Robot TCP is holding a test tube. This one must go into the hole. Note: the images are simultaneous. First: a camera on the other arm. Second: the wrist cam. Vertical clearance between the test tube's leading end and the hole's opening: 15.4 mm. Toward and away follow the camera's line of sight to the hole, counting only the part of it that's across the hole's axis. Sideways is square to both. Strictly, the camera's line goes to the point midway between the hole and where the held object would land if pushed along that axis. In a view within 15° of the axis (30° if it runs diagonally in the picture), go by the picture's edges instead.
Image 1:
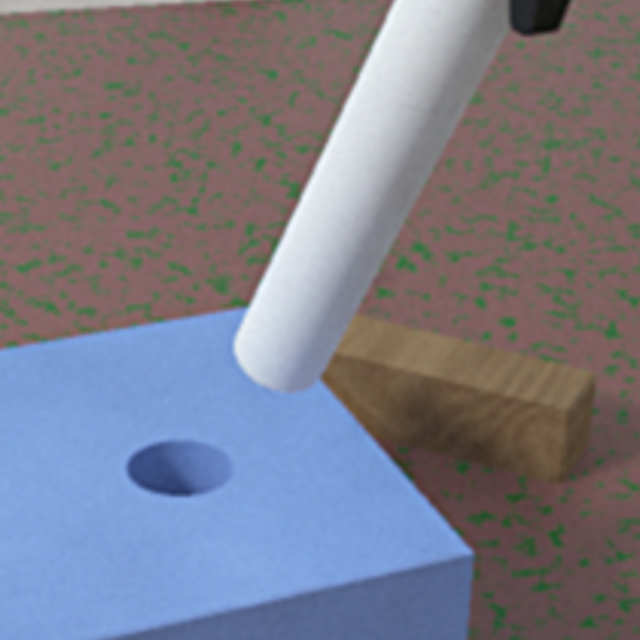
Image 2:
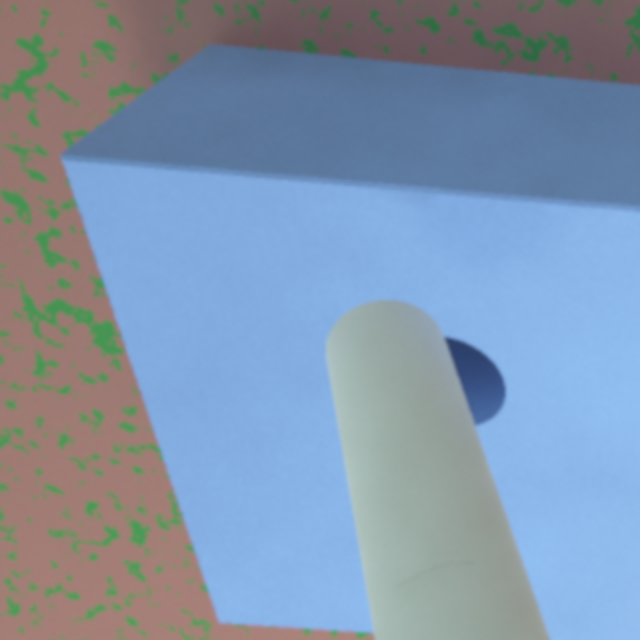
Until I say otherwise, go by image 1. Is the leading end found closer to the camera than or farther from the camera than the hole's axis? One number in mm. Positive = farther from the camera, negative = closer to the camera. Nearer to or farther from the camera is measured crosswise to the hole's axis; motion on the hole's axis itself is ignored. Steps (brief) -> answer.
Image 1: leading end at (277, 358), hole at (180, 467)
Image 2: leading end at (385, 346), hole at (448, 382)
Let g be the gap along the axis, d the offset away from image 1's camera, and s the offset to the right in image 1
s ≈ 14.8 mm
In image 1 it looks 16.7 mm out along the axis: 0.85 g + 0.53 d - 0.01 s = 16.7
In image 2 it looks -8.9 mm across the axis (right is positive): -0.99 d - 0.12 s = -8.9
Solving: g = 15.3 mm, d = 7.2 mm
Answer: 7.2
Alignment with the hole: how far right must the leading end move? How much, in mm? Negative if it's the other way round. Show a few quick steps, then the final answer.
Leading end at (277, 358), hole at (180, 467)
Gap along the axis ≈ 15.4 mm
Pushed straight in, it lands at (276, 444)
Its miss has a component of 95.5 px right
Scale that way ≈ 6.44 px/mm
Offset = 95.5 / 6.44 = 14.8 mm
Answer: -14.8
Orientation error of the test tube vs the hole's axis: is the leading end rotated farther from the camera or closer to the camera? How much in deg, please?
farther, 22 degrees
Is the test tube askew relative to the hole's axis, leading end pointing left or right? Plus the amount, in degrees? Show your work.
Leading end at (277, 358)
50 mm back along its center line: (390, 136)
If it were straight, that would be at (283, 43)
The difference has a component of 103.4 px right
At about 7.28 px/mm, that's 103.4 / 7.28 = 14.2 mm
Its back end leans asin(14.2 / 50) = 16° that way, so its leading end points left
Answer: left, 16 degrees
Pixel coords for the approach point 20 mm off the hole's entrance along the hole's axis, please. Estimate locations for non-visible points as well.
(178, 353)
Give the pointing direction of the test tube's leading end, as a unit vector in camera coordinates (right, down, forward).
[-0.37, 0.51, 0.78]
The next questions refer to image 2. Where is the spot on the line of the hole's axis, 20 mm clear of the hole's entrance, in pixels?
(401, 467)
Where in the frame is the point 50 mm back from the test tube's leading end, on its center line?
(440, 554)
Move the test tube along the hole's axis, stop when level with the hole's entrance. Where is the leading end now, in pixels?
(425, 287)
